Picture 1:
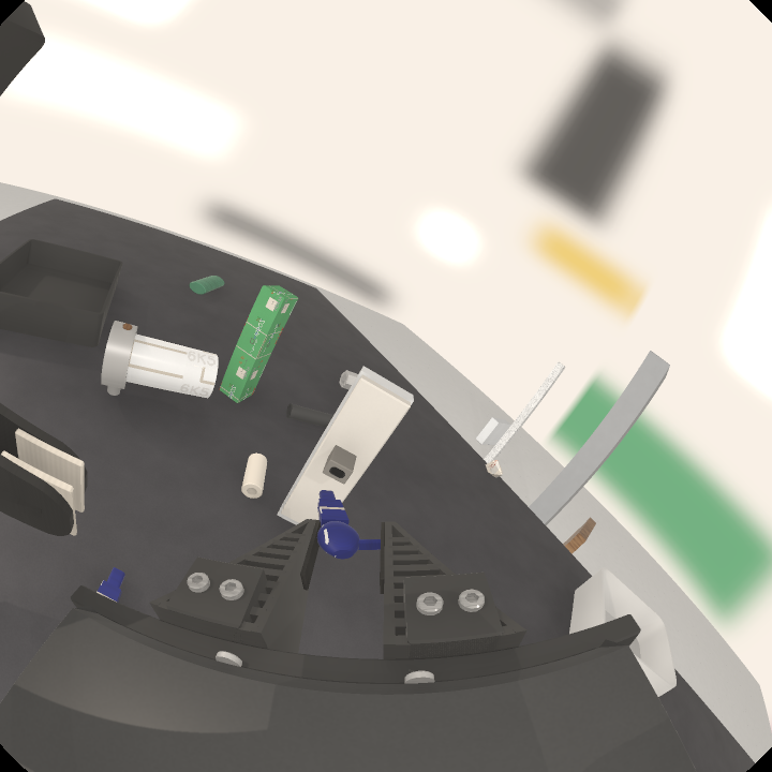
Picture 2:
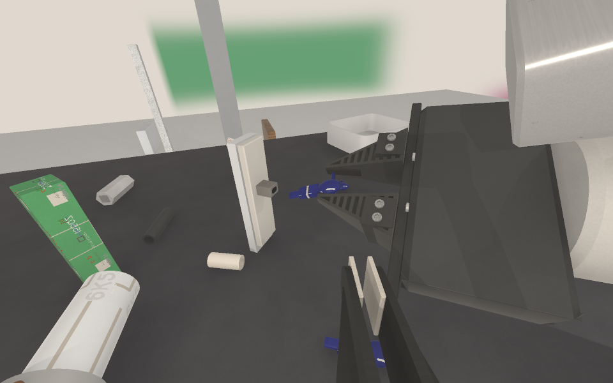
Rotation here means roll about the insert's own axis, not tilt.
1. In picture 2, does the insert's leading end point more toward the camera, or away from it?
Away
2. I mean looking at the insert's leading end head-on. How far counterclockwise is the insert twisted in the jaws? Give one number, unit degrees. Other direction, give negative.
11
